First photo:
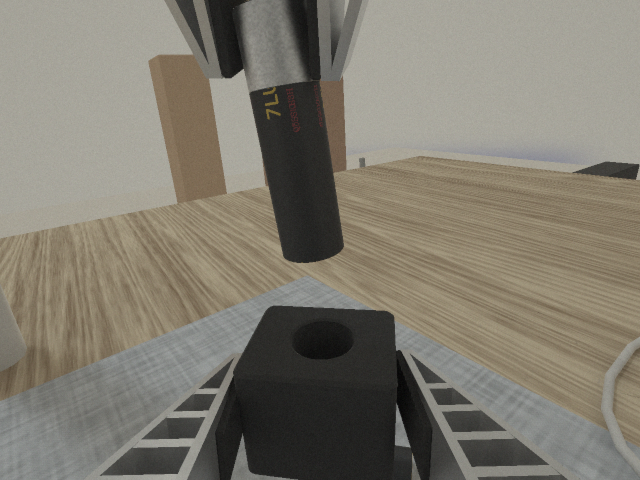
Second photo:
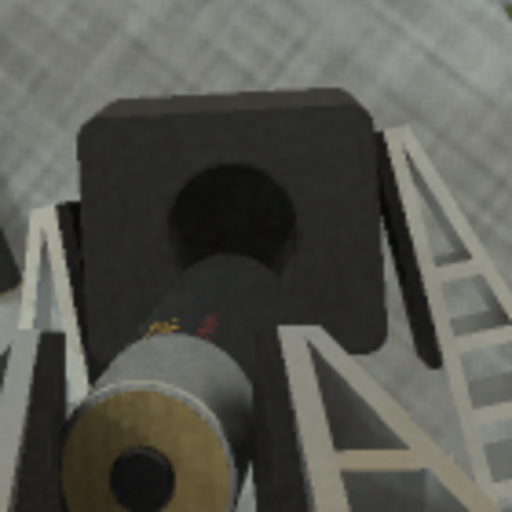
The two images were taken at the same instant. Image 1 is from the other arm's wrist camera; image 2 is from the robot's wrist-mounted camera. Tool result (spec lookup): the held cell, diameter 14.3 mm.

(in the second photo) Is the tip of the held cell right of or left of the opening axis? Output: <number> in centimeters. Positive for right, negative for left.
0.0

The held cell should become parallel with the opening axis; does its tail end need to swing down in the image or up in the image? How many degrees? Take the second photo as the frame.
0°

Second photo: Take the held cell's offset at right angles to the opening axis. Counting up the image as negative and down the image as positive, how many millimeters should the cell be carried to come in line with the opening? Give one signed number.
-5 mm

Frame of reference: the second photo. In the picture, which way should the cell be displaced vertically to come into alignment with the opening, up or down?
Up

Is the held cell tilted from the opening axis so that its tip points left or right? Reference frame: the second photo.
Right

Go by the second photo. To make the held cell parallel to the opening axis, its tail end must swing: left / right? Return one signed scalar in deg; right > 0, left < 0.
7

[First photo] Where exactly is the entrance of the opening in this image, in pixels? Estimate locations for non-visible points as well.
[322, 337]

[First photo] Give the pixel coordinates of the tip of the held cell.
[313, 251]

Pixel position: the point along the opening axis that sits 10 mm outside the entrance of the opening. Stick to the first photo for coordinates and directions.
[321, 305]

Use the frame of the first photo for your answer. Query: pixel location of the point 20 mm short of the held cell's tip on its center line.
[298, 165]

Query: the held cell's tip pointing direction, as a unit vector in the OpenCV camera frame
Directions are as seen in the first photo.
[0.16, 0.93, 0.34]

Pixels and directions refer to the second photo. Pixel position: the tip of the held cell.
[230, 318]

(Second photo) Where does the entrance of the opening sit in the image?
[232, 230]

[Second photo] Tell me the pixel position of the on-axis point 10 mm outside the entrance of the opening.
[231, 244]

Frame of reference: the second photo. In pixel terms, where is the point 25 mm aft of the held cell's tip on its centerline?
[195, 382]

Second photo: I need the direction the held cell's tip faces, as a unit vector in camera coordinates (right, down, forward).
[0.19, 0.04, 0.98]

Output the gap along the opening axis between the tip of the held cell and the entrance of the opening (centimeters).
2.7

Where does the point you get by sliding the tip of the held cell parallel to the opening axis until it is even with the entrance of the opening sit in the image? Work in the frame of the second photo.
[233, 268]

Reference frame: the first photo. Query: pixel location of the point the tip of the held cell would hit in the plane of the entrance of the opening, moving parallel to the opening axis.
[319, 348]
